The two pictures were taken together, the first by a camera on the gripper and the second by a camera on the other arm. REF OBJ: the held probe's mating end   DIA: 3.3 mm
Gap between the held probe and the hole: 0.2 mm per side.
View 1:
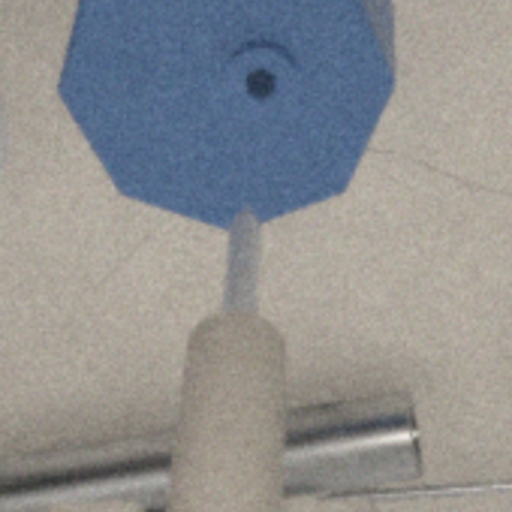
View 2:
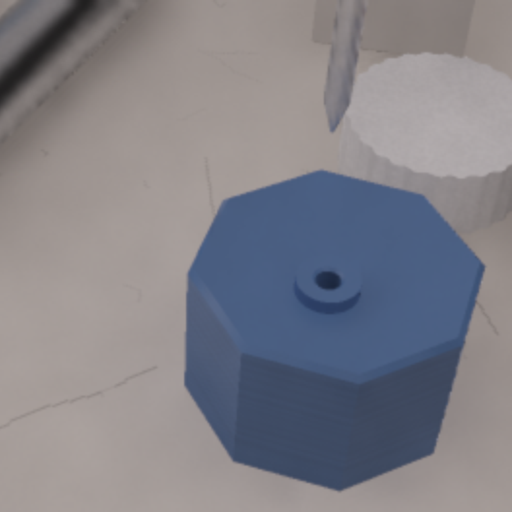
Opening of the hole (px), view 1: [260, 84]
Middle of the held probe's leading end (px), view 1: [247, 206]
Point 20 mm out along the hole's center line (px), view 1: [248, 170]
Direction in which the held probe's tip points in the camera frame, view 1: [0.04, -0.65, 0.76]
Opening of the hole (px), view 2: [328, 278]
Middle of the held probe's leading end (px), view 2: [332, 131]
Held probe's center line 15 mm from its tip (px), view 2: [348, 29]
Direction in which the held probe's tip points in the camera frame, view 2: [-0.07, 0.55, 0.83]
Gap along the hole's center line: 23.1 mm
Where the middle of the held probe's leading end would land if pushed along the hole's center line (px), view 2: [314, 269]
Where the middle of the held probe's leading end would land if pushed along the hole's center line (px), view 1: [261, 104]
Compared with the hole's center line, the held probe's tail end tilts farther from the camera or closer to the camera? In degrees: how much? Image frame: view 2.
Closer, 3.8 degrees
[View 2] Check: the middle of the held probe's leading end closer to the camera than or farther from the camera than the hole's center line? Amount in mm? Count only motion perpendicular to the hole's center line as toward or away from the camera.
Farther, 1.4 mm
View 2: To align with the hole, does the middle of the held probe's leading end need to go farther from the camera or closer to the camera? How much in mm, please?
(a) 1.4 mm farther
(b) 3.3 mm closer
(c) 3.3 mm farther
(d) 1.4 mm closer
d
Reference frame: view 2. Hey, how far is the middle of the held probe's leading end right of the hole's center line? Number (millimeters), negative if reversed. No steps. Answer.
-2.1
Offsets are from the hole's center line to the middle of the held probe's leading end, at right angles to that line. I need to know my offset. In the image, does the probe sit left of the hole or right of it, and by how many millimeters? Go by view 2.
Left of it, 2.1 mm
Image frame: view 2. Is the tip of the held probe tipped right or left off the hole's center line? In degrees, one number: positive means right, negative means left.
-1.3
